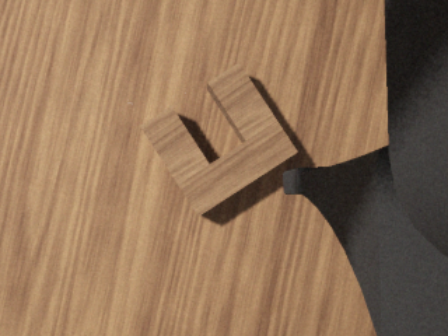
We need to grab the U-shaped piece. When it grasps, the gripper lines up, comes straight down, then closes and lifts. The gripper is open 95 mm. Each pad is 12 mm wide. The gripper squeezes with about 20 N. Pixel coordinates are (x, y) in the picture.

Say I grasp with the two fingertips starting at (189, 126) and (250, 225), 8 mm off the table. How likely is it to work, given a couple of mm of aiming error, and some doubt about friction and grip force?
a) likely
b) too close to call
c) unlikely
b
